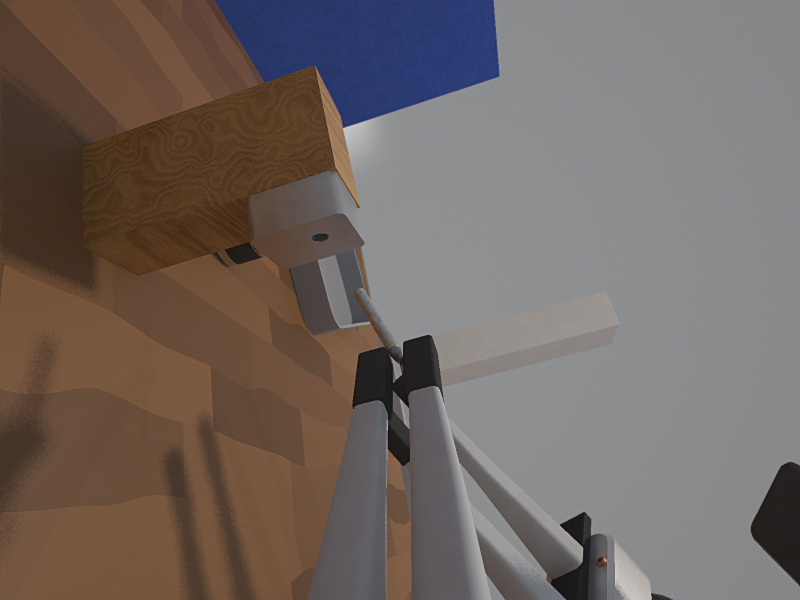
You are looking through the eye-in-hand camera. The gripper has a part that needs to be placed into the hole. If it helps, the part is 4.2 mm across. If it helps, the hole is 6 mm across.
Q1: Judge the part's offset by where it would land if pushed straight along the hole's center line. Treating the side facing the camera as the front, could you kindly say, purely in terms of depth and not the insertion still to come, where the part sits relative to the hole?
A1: Behind it

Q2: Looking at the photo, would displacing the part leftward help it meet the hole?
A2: Yes

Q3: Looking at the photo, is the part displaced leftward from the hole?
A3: No

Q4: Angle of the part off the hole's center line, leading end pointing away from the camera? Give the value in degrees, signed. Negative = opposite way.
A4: 12.6

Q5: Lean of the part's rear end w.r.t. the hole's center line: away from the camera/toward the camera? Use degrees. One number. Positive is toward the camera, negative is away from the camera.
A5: 12.6

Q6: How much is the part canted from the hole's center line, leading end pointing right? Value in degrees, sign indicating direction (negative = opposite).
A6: -16.6

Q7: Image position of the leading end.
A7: [358, 291]

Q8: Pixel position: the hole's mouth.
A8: [320, 238]

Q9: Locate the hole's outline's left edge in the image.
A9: [311, 239]

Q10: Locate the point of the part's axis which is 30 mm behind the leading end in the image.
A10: [400, 360]

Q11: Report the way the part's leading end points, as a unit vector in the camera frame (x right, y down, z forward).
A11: [-0.48, -0.73, 0.49]

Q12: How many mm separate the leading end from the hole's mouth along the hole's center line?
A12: 20.5 mm

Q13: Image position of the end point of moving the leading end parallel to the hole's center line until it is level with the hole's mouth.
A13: [347, 239]

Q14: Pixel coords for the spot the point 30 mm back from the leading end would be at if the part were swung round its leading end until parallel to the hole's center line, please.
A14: [375, 375]
